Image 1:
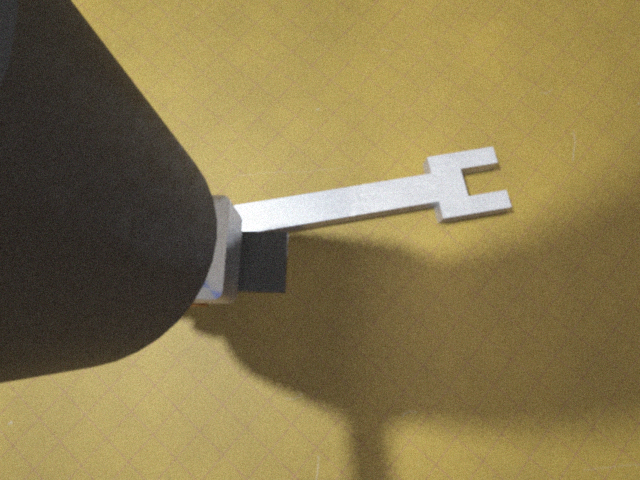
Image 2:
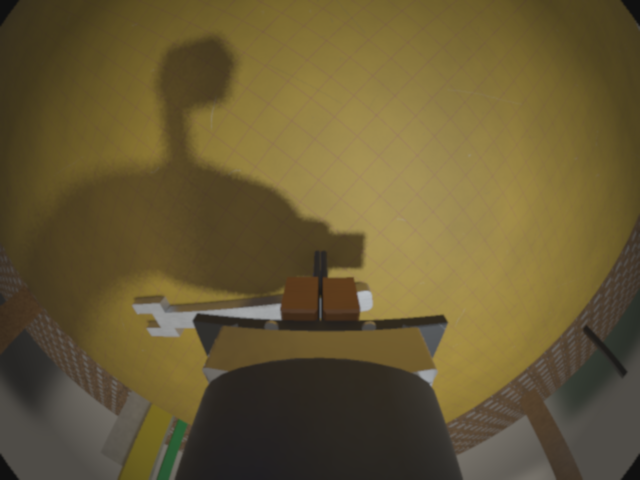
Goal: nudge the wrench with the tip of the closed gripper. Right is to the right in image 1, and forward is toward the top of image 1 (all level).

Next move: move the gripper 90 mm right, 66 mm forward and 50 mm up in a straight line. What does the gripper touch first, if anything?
Nothing
